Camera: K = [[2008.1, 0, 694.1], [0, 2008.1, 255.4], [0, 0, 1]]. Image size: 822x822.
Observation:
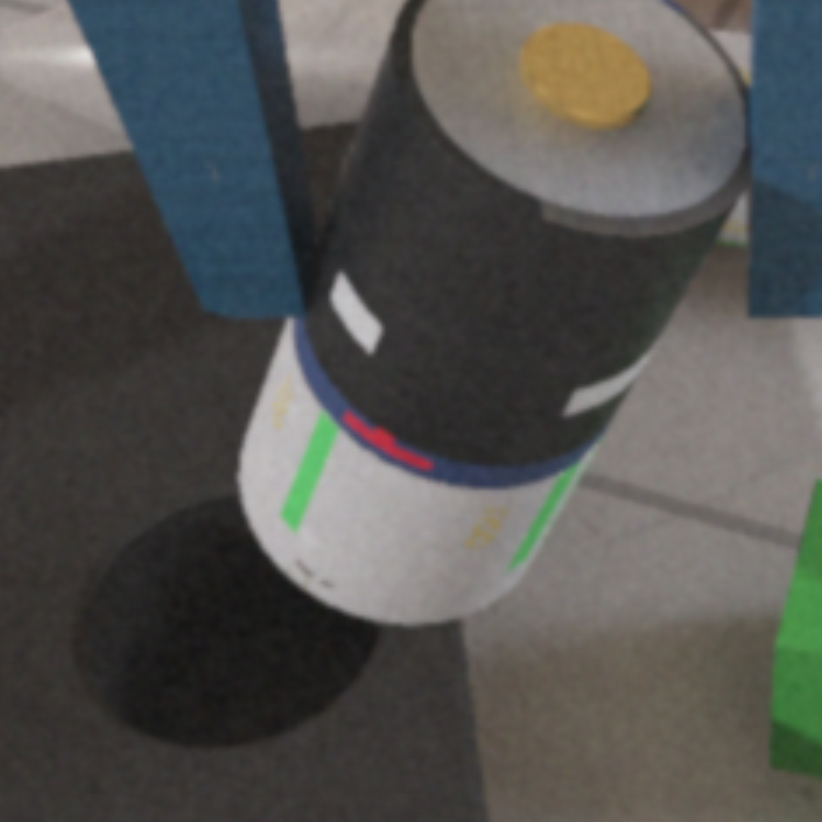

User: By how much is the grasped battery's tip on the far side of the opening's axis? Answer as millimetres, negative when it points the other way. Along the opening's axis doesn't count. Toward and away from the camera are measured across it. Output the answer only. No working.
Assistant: -6
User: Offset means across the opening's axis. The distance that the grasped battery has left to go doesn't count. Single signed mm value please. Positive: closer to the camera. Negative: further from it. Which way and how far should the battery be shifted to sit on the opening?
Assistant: -6
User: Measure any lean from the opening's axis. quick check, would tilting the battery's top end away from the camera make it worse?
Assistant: no
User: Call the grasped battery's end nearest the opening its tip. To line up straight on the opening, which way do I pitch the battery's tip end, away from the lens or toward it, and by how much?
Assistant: Toward the lens, 8°
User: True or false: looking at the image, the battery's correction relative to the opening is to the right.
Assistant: False
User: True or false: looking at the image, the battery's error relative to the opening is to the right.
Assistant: True
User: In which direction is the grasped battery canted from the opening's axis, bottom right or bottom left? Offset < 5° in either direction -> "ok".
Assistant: left
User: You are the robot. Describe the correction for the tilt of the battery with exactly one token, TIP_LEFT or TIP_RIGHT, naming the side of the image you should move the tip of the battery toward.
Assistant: TIP_RIGHT
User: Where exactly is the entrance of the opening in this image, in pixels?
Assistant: (233, 608)
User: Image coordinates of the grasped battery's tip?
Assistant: (394, 489)
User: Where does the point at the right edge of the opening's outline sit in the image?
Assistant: (381, 569)
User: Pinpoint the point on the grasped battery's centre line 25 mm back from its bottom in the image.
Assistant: (478, 308)
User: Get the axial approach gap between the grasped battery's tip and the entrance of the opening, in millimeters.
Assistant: 19
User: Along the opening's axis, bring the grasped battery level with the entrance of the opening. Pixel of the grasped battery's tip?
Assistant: (416, 613)
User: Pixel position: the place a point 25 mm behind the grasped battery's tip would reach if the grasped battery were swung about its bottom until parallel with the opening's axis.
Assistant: (358, 288)
